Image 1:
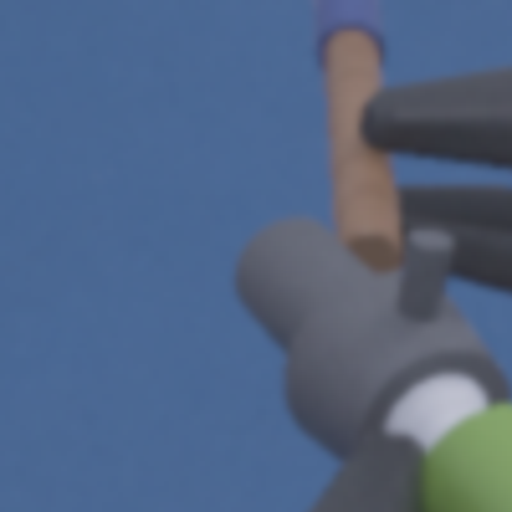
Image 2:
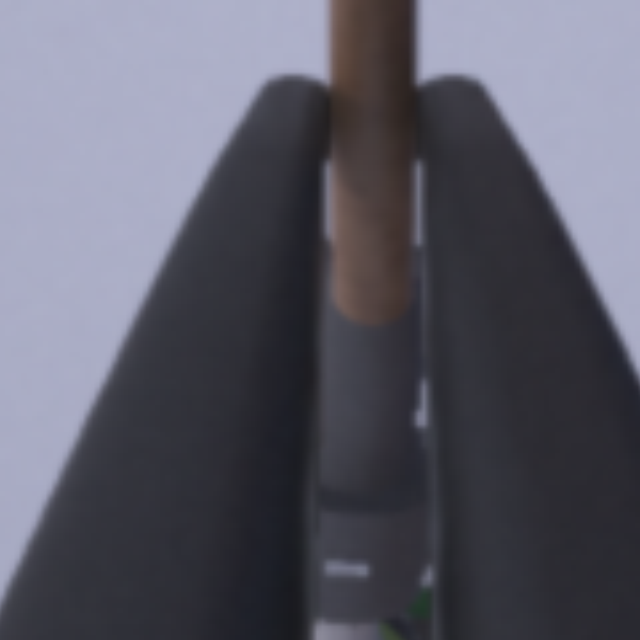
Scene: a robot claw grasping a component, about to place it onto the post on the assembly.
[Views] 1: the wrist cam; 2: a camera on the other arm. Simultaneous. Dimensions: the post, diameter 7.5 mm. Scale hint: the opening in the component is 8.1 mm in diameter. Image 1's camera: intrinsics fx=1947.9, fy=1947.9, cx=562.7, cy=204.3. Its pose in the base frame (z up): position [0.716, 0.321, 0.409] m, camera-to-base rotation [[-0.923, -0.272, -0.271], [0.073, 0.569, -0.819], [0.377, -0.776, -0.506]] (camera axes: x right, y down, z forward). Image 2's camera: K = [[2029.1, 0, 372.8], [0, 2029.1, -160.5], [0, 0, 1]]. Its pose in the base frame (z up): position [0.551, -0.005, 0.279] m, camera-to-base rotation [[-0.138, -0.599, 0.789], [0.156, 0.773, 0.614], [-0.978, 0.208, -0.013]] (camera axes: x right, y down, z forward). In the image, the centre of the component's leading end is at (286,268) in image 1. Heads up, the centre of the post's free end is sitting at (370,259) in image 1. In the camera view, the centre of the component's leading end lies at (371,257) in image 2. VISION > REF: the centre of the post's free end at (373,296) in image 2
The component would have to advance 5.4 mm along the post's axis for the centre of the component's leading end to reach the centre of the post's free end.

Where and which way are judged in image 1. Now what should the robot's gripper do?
Swing the component's rear end 23° left, pivoting on its leading end. Shift the component 9.2 mm right and 2.3 mm away from the camera. Then guide it straight on.
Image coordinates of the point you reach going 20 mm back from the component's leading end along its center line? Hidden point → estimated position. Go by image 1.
(365,351)
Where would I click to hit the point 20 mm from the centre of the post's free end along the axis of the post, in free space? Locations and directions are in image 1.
(378,349)
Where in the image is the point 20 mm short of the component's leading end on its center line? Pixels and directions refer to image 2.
(355,438)
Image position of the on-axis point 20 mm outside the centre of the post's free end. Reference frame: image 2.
(373,429)
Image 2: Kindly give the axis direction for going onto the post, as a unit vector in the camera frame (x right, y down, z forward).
[0.00, -0.80, -0.60]
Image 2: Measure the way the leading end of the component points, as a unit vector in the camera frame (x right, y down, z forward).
[0.08, -0.96, -0.26]
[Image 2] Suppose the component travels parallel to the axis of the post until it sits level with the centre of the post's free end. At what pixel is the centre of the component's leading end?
(371,219)
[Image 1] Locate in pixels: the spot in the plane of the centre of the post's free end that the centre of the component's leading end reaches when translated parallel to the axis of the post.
(286,245)
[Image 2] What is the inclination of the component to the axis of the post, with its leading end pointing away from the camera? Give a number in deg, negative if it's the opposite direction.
22
